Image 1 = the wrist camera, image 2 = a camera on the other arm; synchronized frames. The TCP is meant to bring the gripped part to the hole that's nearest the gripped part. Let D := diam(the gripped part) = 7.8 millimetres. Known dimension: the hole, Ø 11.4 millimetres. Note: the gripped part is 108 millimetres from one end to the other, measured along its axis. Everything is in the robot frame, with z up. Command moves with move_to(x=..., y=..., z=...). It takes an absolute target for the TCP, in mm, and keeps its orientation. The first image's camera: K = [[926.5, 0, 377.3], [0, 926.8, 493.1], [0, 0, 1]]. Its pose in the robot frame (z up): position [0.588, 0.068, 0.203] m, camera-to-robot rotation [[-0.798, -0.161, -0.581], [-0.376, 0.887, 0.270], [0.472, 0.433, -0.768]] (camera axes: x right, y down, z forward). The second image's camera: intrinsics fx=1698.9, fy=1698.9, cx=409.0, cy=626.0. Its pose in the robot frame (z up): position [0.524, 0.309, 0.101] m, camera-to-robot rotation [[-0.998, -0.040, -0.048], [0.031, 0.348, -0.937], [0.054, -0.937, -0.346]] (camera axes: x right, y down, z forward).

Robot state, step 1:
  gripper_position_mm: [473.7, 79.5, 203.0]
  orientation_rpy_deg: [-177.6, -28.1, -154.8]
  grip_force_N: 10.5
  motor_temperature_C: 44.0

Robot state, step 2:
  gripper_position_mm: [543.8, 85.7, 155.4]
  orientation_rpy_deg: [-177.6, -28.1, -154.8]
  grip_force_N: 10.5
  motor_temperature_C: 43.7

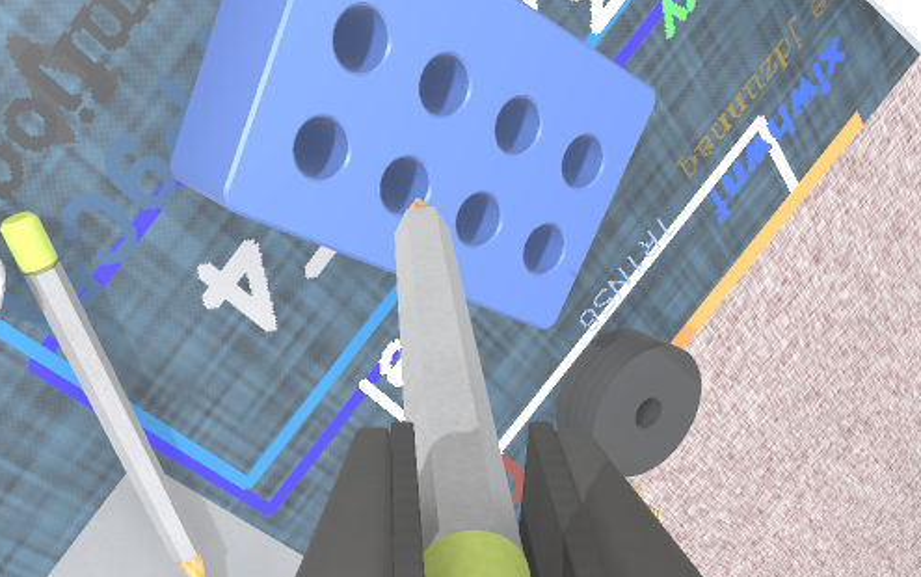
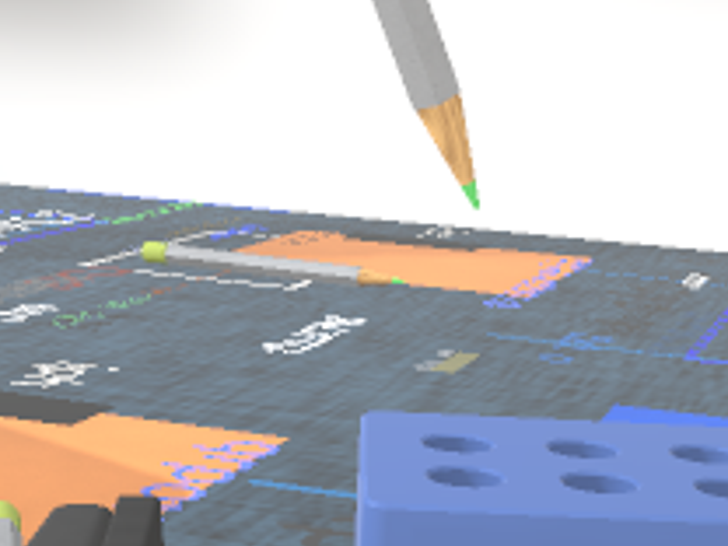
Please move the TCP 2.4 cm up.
move_to(x=543.8, y=85.7, z=179.4)

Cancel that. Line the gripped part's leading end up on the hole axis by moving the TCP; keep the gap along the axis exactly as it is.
move_to(x=542.6, y=83.0, z=155.4)

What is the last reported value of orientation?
[-177.6, -28.1, -154.8]
